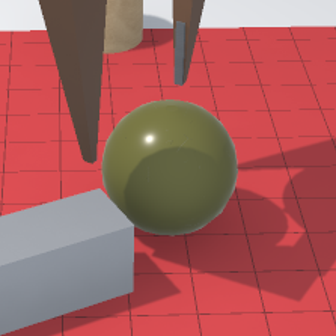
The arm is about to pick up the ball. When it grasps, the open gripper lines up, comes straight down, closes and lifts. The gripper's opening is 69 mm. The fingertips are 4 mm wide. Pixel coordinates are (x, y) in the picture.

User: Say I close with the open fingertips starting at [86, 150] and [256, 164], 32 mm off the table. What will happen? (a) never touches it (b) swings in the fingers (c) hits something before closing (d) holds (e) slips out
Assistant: d
